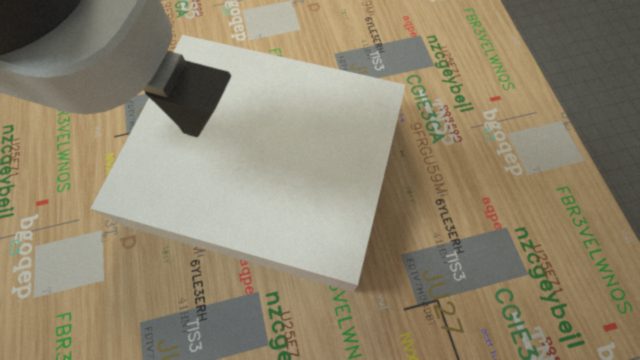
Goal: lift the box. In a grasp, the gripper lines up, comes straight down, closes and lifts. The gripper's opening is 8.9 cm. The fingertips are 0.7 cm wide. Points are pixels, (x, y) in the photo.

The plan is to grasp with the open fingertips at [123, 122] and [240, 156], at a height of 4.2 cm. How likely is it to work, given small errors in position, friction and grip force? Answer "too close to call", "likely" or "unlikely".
unlikely
